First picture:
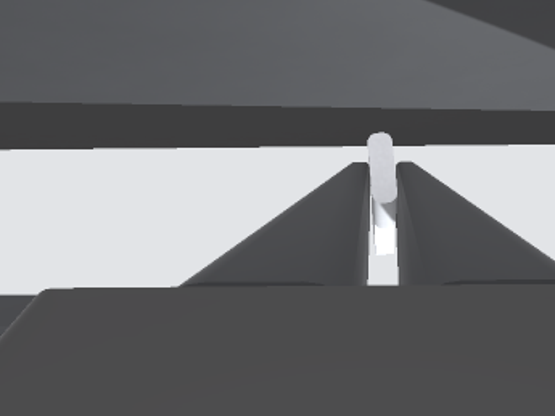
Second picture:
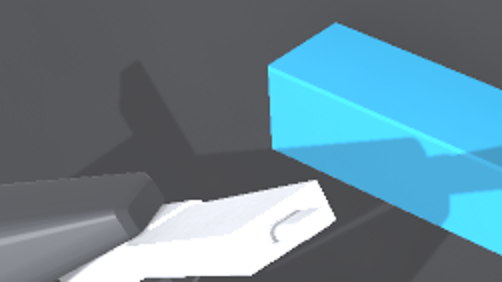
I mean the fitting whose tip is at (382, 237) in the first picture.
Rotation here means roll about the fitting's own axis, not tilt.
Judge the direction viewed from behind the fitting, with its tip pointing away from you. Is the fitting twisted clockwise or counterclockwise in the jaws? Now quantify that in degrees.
Counterclockwise, 5°

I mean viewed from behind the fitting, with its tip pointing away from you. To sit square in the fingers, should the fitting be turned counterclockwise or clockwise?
Clockwise

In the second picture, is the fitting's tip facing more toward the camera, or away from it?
Toward
